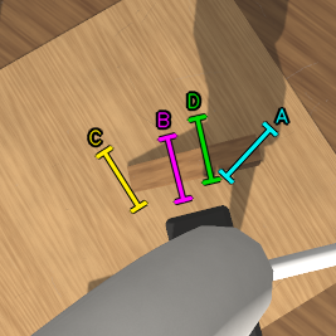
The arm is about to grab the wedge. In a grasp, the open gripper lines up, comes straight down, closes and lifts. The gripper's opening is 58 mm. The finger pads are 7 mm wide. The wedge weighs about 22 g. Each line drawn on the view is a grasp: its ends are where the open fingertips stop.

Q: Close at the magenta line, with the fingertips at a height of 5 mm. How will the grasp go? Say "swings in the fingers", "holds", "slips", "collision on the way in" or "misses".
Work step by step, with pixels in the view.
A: Open fingertips: [167, 137] and [183, 200]
Way in: clear.
The fingers overlap it by 7 mm from their tips.
Width at the pads: 23 mm
Once gripped, the pads press on it head-on.
Weight: about 22 g
Center of mass: [209, 161], 31 mm horizontally from the middle of where it's gripped
The pads can hold that.
Answer: holds
